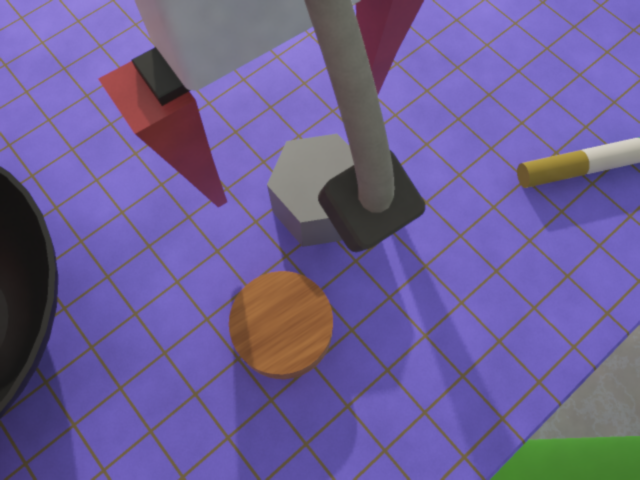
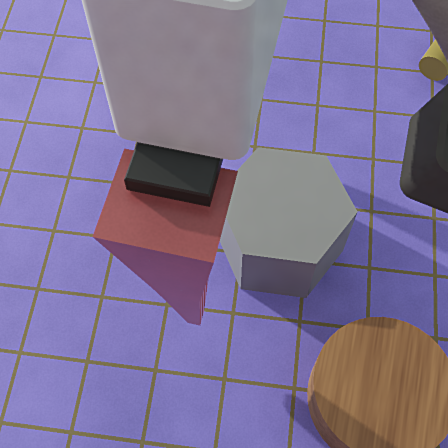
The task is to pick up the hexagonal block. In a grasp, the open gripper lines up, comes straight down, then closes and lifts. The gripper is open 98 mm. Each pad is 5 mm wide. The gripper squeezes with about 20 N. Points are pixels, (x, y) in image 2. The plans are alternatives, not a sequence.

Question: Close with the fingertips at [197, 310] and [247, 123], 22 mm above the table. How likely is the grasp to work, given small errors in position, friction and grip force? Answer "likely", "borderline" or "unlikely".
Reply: unlikely

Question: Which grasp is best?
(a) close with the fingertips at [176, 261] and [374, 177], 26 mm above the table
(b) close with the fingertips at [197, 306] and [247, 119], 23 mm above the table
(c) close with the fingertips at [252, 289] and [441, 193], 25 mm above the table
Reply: (a)

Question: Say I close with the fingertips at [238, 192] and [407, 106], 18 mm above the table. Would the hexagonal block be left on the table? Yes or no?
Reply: Yes
